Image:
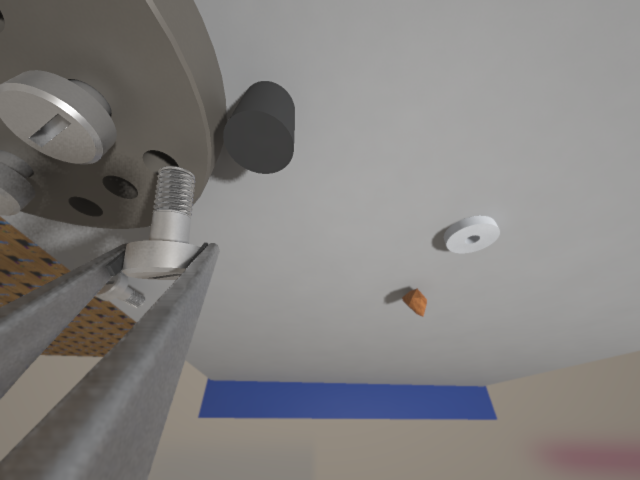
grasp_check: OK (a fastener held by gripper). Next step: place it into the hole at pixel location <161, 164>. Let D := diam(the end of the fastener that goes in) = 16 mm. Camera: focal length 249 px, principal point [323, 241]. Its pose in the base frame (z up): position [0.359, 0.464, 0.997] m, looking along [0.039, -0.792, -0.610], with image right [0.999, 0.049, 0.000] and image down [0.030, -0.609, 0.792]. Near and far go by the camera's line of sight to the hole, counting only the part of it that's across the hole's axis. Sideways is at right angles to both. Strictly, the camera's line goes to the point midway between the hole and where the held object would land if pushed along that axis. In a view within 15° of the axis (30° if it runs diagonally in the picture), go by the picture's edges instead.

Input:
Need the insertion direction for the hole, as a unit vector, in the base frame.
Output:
[0.00, 0.00, -1.00]
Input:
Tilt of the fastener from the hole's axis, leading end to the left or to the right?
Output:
left
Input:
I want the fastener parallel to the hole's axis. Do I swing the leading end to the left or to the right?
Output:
right
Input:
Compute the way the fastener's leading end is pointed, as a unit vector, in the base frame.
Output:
[-0.06, 0.38, -0.92]
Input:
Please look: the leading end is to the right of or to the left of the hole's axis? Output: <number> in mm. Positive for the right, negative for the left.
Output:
7.8
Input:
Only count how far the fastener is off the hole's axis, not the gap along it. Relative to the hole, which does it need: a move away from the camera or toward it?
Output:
away
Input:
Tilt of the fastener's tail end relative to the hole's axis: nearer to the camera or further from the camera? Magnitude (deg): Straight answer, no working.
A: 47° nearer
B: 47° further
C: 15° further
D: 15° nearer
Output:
C
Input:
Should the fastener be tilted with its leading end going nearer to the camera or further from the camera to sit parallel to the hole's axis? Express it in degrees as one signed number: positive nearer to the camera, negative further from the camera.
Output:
-15
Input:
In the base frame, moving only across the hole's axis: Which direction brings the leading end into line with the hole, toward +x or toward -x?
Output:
-x
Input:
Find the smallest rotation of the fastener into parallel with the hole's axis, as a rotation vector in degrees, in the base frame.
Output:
[-22, -4, 0]
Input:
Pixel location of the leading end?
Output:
[177, 174]
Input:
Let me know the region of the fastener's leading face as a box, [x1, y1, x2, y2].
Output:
[160, 166, 194, 181]
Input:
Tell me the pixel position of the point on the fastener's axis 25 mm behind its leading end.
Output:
[171, 222]
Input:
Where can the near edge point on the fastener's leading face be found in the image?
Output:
[183, 168]
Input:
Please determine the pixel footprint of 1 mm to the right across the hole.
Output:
2.4
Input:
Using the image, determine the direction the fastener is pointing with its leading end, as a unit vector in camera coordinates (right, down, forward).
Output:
[-0.04, -0.97, 0.26]
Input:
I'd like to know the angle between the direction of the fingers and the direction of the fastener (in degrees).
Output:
43
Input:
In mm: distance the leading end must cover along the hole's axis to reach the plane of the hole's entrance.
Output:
9.3 mm
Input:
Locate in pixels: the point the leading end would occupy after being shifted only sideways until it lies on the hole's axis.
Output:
[154, 176]
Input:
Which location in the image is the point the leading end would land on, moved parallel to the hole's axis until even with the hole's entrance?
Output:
[184, 162]
